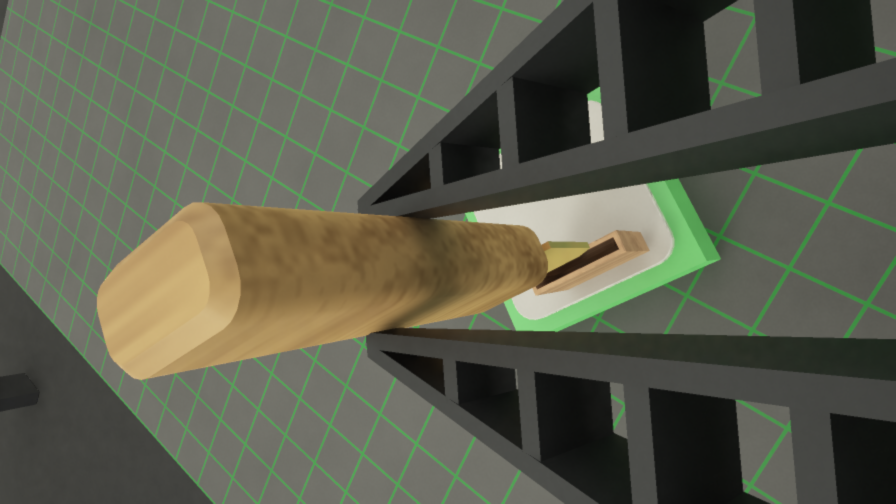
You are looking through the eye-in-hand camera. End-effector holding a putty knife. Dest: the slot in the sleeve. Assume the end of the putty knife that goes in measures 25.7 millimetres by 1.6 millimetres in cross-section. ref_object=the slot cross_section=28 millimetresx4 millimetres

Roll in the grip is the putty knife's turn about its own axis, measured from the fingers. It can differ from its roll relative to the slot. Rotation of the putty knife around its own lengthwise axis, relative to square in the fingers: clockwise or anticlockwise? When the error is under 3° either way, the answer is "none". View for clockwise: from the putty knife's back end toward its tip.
anticlockwise
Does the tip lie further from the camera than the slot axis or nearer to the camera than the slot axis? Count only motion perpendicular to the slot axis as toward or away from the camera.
nearer
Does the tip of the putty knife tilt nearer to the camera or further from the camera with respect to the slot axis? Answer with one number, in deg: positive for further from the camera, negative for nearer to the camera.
0
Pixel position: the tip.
[557, 265]
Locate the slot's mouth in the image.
[573, 264]
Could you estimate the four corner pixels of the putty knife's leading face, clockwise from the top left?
[536, 274], [577, 253], [578, 256], [537, 277]
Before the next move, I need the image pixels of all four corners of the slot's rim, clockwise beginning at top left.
[531, 277], [613, 236], [619, 249], [537, 289]
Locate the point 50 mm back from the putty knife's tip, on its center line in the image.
[464, 272]
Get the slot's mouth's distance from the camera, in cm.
18.1 cm
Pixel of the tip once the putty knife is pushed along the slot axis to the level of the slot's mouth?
[577, 264]
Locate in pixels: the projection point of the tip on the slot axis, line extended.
[553, 265]
